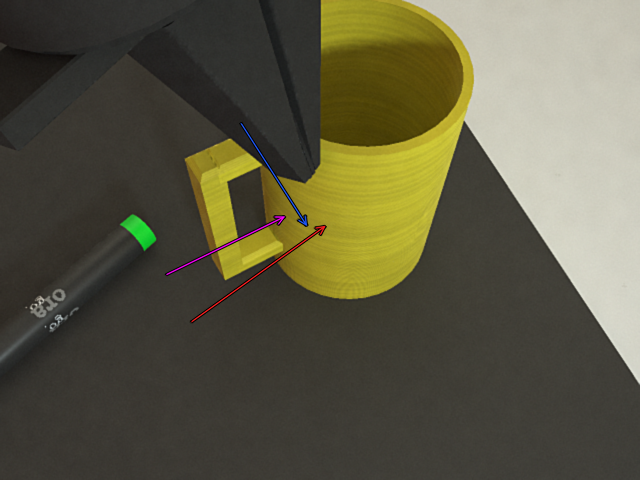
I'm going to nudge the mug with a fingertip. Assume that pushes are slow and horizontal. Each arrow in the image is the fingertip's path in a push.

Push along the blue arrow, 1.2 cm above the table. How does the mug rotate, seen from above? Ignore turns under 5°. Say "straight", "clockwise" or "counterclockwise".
counterclockwise
